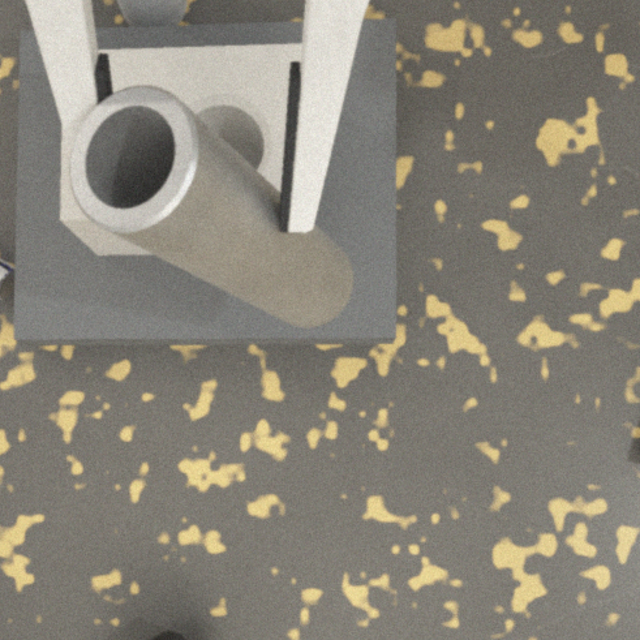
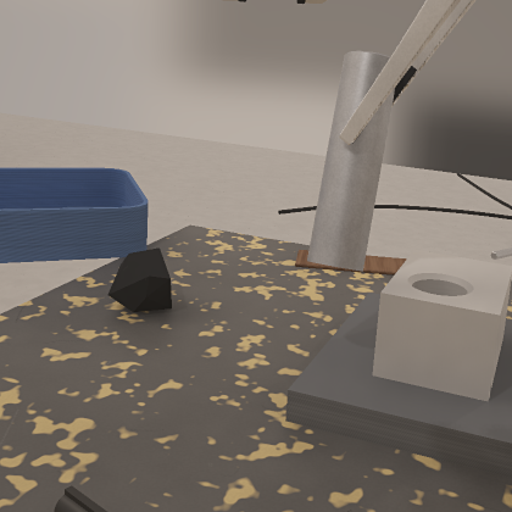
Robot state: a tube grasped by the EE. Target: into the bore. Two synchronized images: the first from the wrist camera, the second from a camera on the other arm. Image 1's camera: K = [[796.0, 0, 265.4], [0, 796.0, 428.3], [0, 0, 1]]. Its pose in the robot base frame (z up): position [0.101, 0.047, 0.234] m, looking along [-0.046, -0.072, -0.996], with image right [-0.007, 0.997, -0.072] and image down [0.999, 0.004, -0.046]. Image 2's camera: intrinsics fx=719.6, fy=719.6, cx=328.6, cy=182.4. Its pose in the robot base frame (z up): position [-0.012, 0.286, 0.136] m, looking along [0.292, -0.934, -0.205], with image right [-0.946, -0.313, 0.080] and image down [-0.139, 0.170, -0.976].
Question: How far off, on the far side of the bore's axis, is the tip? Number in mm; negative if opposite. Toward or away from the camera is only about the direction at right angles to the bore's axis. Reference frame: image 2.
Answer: -14.2
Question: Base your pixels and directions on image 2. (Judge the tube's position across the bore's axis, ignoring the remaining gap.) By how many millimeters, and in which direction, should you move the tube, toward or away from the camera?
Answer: 14.2 mm away from the camera
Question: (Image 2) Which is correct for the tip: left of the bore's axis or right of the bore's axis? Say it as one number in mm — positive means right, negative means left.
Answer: -39.8
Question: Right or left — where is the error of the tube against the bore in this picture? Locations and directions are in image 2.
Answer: Left
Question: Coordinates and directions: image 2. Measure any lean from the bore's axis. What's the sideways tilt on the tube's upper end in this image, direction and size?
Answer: Right, 4°
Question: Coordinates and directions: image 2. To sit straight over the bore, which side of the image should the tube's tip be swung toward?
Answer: Right
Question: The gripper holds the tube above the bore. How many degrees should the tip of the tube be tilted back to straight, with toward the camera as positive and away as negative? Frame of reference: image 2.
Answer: -17°
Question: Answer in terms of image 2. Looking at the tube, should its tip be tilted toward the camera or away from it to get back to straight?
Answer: away
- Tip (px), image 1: [309, 282]
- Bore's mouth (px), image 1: [220, 143]
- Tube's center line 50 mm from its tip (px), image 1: [217, 218]
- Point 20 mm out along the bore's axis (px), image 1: [208, 107]
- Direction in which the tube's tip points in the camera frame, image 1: [0.37, 0.05, 0.93]
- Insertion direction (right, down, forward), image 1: [0.07, 0.05, 1.00]
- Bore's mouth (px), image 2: [440, 284]
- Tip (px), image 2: [334, 265]
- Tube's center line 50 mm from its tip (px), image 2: [358, 133]
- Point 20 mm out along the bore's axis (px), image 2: [446, 233]
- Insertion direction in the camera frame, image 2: [-0.08, 0.98, 0.20]
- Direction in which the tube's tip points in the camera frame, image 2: [-0.18, 0.98, -0.09]
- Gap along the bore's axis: 7.2 mm
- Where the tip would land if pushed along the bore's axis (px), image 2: [333, 284]
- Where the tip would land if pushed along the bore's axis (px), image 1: [310, 289]
